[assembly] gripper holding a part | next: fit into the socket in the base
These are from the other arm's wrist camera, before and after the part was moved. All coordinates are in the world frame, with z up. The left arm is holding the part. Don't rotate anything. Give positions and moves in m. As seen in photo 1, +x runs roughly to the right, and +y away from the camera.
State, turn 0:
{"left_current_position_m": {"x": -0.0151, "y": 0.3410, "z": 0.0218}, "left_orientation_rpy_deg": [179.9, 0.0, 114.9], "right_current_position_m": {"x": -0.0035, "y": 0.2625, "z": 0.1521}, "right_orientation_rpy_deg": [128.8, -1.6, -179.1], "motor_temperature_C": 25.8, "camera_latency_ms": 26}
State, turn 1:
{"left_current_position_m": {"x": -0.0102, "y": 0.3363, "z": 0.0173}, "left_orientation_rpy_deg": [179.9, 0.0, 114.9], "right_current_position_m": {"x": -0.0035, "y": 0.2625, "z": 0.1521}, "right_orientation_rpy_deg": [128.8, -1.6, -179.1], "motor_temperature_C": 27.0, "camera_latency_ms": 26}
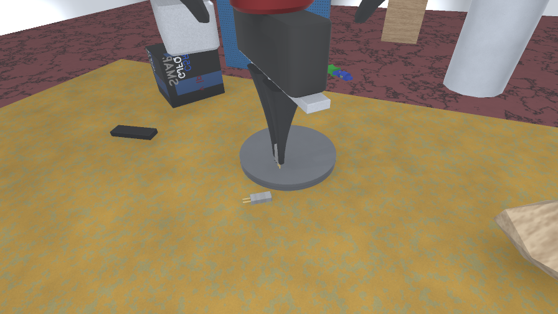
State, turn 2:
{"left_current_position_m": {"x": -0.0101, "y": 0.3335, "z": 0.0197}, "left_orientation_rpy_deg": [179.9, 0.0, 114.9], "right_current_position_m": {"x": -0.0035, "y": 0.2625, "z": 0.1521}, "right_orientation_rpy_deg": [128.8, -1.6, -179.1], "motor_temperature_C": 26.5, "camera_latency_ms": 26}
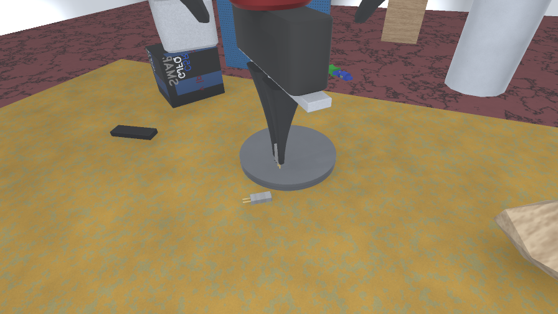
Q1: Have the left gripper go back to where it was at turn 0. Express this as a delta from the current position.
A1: {"x": -0.0050, "y": 0.0075, "z": 0.0021}
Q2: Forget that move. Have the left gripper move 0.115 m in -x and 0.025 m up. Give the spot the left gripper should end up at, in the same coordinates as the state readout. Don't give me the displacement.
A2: {"x": -0.1251, "y": 0.3335, "z": 0.0447}
